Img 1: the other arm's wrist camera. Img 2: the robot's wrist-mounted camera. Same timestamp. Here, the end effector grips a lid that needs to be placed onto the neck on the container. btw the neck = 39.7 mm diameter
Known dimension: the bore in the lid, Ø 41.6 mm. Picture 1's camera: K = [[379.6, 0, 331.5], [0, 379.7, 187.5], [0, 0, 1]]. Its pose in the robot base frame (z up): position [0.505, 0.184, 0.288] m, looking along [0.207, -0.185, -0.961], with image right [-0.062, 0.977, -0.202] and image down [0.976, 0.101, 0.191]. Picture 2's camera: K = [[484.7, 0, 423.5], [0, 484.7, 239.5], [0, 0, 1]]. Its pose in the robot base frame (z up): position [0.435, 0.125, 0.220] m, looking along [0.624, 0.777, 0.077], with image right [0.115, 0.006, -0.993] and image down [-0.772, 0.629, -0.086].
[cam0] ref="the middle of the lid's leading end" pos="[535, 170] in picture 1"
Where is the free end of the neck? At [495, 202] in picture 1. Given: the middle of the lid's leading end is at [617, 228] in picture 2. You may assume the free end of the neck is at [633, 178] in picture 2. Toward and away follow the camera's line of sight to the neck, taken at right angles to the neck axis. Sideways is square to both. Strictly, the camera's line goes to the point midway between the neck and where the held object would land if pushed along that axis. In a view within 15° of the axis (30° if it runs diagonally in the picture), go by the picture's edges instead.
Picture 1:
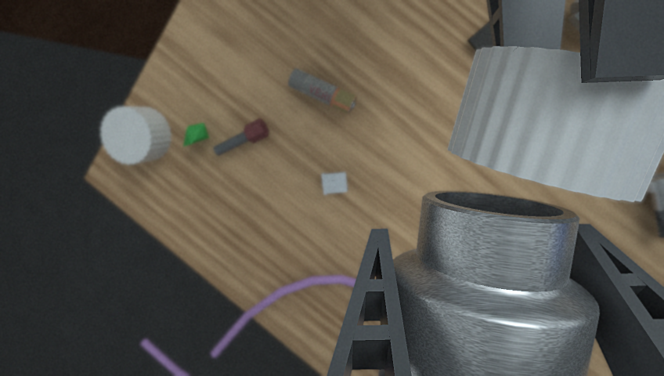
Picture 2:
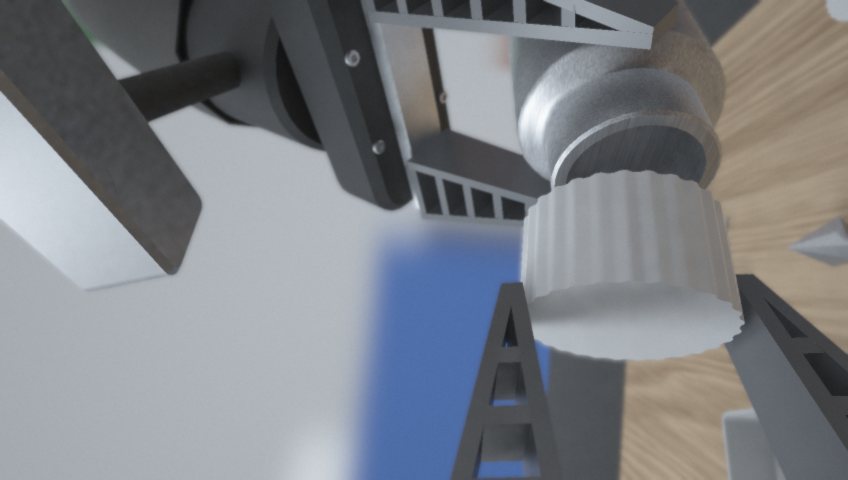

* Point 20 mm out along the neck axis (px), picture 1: [505, 129]
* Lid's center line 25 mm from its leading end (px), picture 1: [571, 71]
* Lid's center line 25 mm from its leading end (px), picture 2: [622, 323]
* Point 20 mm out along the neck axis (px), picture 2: [652, 240]
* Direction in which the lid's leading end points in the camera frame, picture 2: [0.15, -0.85, 0.50]
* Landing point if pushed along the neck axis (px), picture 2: [609, 199]
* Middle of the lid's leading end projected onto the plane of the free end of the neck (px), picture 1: [529, 208]
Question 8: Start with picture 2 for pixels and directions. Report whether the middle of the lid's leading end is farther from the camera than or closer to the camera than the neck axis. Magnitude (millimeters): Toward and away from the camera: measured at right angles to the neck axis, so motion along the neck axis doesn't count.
Farther, 5 mm
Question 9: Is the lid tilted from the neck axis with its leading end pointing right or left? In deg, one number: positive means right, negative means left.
9
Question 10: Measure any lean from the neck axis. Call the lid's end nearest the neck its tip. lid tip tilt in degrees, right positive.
9
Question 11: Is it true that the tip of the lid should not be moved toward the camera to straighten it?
Yes
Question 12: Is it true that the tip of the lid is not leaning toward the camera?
No
